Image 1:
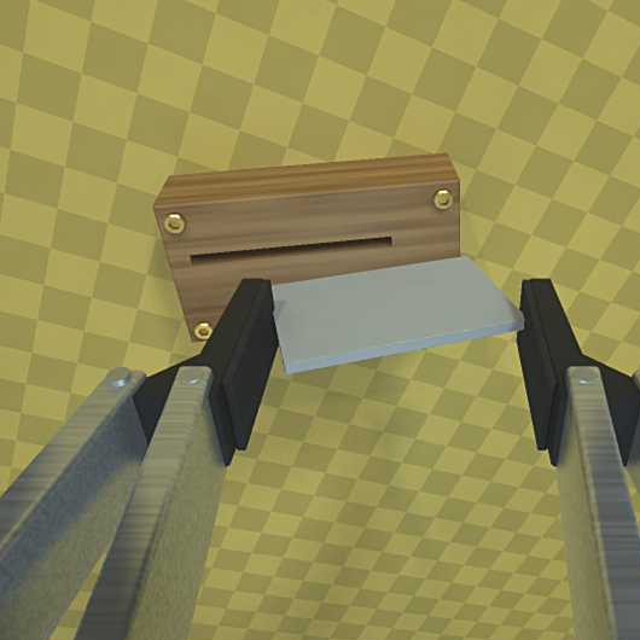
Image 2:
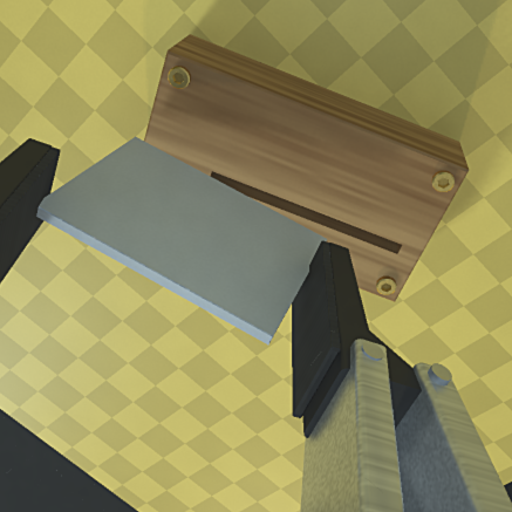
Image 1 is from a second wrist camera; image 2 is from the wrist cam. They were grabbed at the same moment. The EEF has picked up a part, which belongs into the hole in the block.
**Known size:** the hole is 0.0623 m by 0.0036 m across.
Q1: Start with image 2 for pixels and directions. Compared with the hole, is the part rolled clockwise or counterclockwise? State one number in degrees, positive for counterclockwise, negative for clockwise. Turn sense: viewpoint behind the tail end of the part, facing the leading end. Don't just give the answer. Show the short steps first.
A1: Across its leading end, its midline runs from (134, 140) to (325, 242)
Matched to the hole, that would run from (133, 143) to (326, 239)
So it's rolled about 2° clockwise
=> -2
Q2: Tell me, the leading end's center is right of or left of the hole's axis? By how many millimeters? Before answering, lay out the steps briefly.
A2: Leading end at (228, 191), hole at (305, 213)
Gap along the axis ≈ 12.5 mm
Pushed straight in, it lands at (237, 173)
Its miss has a component of 77.8 px left
Scale that way ≈ 3.3 px/mm
Offset = 77.8 / 3.3 = 23.6 mm
=> Left, 23.6 mm
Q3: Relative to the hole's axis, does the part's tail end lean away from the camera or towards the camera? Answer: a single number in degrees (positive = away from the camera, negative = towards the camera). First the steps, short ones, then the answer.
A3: Leading end at (228, 191)
30 mm back along its center line: (178, 244)
If it were straight, that would be at (202, 243)
The difference has a component of 10.2 px away from the camera
At about 3.47 px/mm, that's 10.2 / 3.47 = 2.9 mm
Its tail end leans asin(2.9 / 30) = 6° that way, so its leading end points towards the camera
=> 6
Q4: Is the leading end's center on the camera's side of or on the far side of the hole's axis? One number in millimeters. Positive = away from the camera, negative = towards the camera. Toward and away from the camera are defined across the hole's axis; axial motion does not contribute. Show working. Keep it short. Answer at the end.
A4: Image 2: leading end at (228, 191), hole at (305, 213)
Image 1: leading end at (371, 274), hole at (292, 250)
Let g be the gap along the axis, d the offset away from image 2's camera, and s the offset to the right in image 2
s ≈ -23.6 mm
In image 2 it looks -1.3 mm out along the axis: 0.46 g + 0.88 d + 0.12 s = -1.3
In image 1 it looks 5.0 mm out along the axis: 0.48 g - 0.85 d + 0.22 s = 5.0
Solving: g = 12.6 mm, d = -4.9 mm
=> -4.9
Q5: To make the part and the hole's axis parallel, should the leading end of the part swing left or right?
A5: Left
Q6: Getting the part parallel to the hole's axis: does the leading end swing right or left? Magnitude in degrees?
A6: Left, 10°
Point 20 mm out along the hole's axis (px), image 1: (289, 284)
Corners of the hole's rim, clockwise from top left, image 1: (189, 255), (391, 236), (392, 246), (192, 265)
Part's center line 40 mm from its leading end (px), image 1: (408, 338)
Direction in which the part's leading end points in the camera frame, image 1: [-0.30, -0.40, 0.86]
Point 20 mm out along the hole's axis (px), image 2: (298, 245)
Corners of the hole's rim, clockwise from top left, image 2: (211, 171), (402, 244), (397, 254), (208, 181)
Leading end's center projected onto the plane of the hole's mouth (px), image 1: (369, 254)
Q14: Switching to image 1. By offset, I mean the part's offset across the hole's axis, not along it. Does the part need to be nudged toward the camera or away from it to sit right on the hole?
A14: Toward it
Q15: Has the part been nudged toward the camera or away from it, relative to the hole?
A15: Away from it
